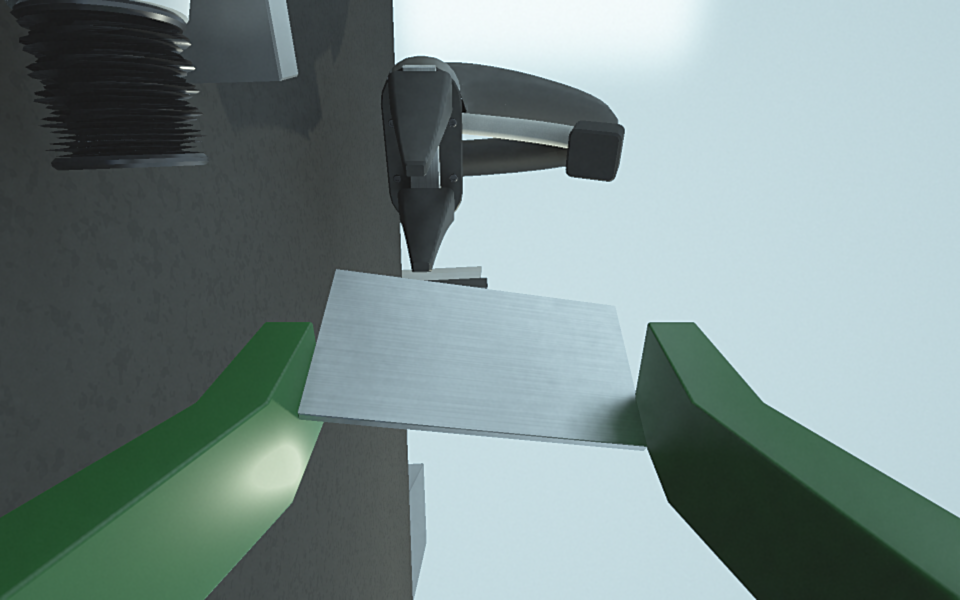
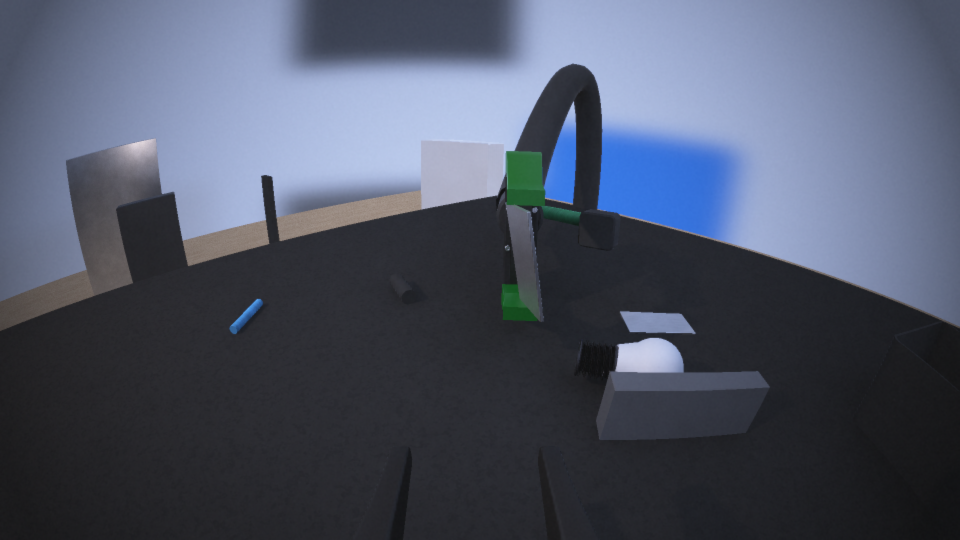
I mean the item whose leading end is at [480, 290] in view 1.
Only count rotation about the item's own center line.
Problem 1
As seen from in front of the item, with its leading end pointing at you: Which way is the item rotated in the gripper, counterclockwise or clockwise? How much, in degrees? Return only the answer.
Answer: 11° counterclockwise

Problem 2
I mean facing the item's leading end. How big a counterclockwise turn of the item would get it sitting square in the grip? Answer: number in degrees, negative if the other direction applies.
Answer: -11

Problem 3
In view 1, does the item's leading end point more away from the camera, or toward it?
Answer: away

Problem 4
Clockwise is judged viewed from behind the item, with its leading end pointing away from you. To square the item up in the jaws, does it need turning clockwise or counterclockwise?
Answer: counterclockwise

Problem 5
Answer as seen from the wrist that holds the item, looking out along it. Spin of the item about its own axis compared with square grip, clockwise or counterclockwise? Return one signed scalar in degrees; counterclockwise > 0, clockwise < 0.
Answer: -11
